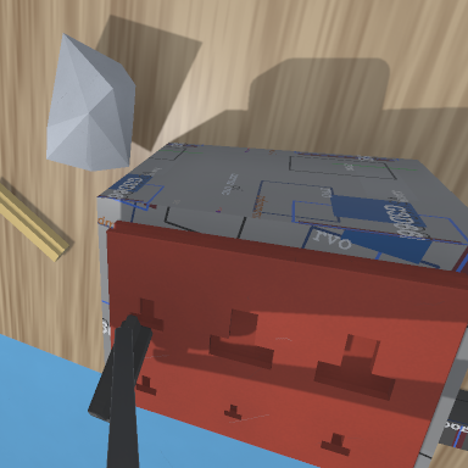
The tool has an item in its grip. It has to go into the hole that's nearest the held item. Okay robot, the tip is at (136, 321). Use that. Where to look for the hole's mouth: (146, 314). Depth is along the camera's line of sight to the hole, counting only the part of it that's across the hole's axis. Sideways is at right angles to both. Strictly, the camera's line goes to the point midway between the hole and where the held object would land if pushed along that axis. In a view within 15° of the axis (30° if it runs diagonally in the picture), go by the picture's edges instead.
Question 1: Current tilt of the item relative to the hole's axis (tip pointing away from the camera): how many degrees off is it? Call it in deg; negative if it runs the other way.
-28
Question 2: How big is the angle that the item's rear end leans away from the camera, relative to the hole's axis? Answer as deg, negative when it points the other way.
28
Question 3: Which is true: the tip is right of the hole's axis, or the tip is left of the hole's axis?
left
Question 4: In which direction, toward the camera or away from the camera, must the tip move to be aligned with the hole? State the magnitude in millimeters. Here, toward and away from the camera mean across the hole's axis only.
1.4 mm away
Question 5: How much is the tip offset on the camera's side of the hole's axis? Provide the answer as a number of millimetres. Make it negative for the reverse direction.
1.4
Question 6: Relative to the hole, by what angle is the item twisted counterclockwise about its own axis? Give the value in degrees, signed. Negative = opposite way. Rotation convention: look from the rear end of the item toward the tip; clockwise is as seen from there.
0
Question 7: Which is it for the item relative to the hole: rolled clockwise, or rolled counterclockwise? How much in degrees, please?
0 degrees
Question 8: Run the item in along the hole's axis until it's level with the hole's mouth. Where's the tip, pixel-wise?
(143, 309)
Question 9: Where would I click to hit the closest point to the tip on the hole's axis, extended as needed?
(139, 327)
